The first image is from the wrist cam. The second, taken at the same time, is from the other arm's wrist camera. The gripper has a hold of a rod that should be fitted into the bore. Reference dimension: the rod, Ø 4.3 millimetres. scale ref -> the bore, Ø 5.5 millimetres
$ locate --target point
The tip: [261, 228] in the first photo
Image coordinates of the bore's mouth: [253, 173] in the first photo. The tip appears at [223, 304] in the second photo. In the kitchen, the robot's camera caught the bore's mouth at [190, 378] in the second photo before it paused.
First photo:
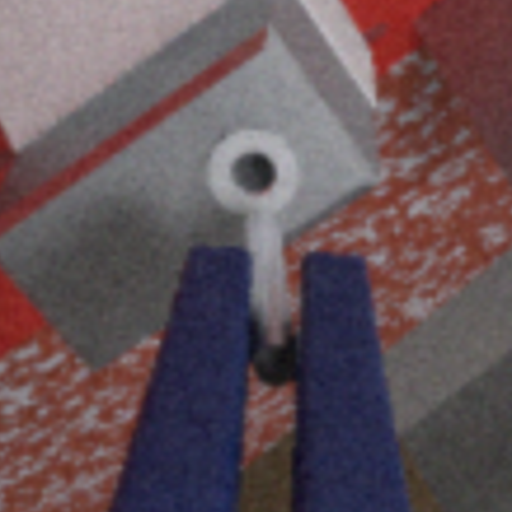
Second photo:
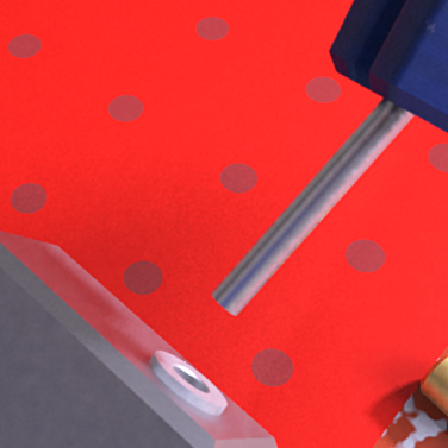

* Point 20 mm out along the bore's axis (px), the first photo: [247, 228]
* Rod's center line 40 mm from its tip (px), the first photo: [272, 337]
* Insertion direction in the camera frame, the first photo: [-0.03, -0.50, 0.86]
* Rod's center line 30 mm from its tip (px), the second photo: [383, 124]
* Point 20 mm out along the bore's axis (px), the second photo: [281, 252]
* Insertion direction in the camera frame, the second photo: [-0.57, 0.82, 0.06]
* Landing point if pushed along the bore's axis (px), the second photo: [174, 372]
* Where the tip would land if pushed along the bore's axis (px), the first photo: [263, 199]
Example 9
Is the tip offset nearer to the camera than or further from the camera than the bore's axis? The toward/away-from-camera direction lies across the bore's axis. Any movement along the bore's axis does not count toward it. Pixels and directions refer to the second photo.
Nearer
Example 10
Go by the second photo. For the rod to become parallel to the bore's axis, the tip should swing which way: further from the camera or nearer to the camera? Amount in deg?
Nearer, 0.3°
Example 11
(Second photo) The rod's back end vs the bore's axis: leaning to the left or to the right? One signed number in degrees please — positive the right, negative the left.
5.6
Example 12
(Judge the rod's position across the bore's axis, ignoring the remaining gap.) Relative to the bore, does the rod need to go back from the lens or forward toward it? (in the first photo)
Forward toward the lens, 3.2 mm.
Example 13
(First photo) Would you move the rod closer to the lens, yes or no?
Yes
